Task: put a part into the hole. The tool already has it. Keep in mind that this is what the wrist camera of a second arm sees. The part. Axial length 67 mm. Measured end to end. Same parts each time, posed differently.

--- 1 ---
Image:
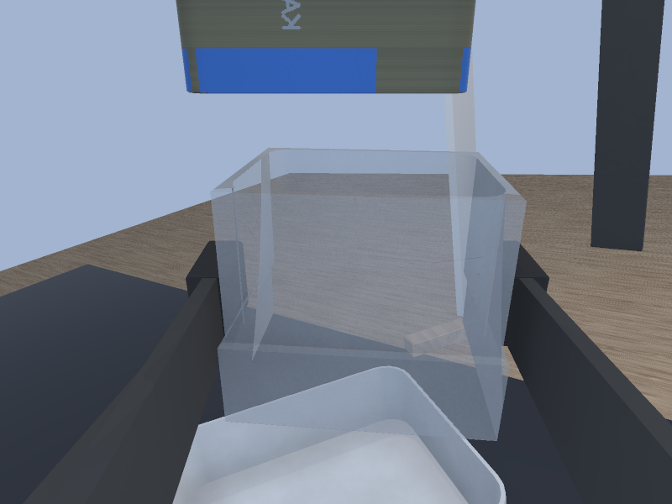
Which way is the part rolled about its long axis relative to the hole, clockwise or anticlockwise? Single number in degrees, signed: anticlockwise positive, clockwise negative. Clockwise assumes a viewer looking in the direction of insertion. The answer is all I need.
+3.4

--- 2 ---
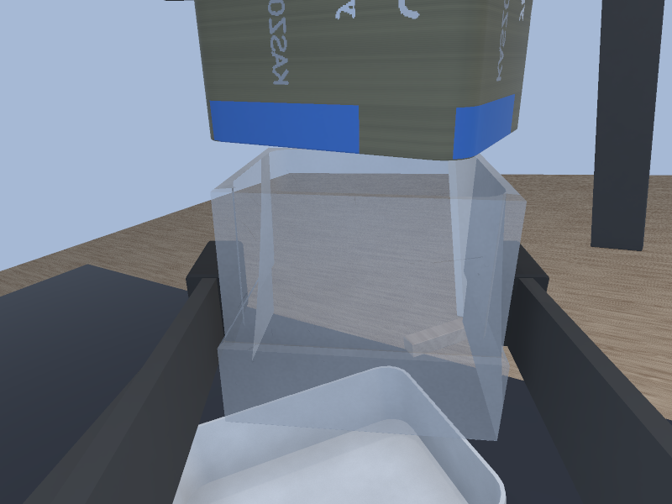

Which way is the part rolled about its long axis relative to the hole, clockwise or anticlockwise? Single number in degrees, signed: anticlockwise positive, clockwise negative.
-25.0

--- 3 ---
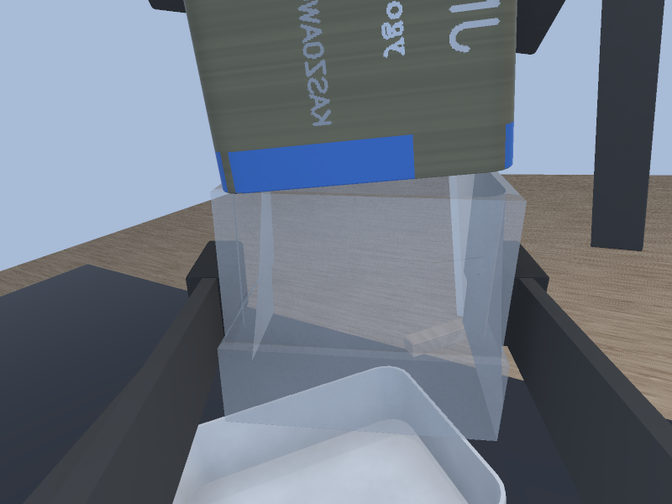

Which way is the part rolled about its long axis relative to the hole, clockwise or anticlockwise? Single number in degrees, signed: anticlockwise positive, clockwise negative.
0.0

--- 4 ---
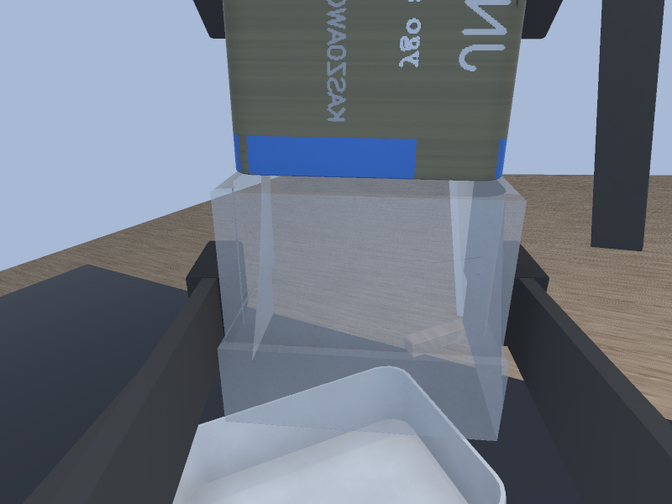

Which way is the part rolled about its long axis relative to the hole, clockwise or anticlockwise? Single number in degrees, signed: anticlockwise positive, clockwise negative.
0.0

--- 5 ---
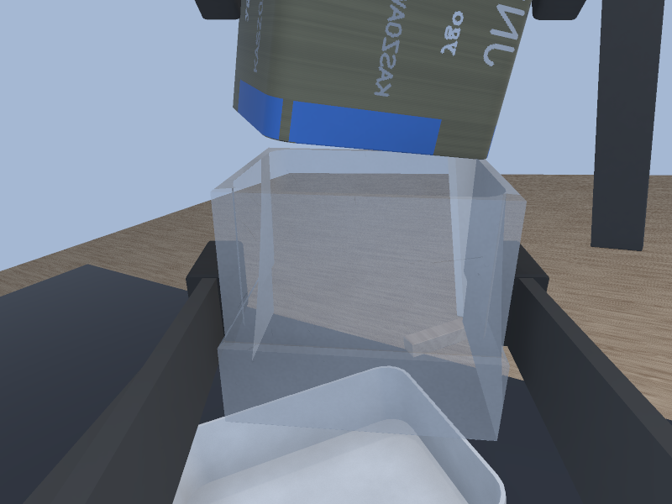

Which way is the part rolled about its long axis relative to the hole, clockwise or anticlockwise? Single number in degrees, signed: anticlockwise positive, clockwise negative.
+27.1
